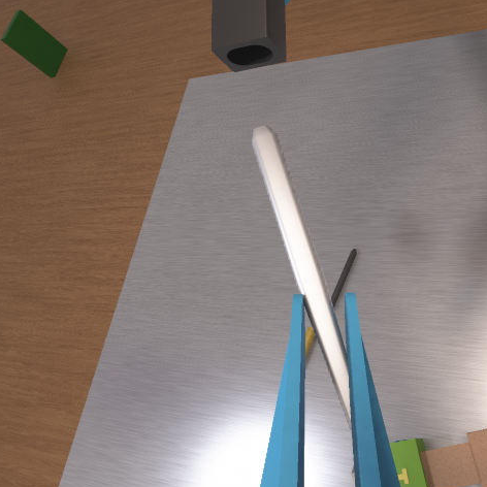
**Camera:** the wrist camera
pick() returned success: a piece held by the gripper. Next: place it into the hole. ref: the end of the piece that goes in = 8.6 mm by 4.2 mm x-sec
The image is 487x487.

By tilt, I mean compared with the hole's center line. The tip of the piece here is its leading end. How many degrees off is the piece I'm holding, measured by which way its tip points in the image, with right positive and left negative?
-15°
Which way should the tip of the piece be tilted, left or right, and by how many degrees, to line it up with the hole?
Right, 15 degrees
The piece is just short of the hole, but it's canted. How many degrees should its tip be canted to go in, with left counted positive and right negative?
-15°
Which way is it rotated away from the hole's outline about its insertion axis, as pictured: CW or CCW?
CW
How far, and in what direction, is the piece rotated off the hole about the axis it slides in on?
18 degrees clockwise
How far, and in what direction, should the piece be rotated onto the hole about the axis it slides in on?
18 degrees counterclockwise
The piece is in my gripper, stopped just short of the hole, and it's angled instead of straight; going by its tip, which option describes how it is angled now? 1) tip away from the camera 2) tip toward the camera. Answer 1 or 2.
1
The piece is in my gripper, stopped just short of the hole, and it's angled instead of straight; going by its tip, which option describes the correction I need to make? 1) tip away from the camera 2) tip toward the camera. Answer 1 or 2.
2
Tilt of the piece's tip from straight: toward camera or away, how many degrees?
Away, 8°
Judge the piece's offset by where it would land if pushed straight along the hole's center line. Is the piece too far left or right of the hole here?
right
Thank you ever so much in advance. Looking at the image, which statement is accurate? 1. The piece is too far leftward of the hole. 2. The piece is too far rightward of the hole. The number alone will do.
2
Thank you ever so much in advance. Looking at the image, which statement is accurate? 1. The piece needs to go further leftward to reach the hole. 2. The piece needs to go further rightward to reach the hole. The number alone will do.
1
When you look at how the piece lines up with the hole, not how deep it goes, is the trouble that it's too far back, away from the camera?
Yes
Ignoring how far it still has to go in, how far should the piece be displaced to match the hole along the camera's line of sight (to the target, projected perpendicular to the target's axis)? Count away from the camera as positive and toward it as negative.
-10.9 mm
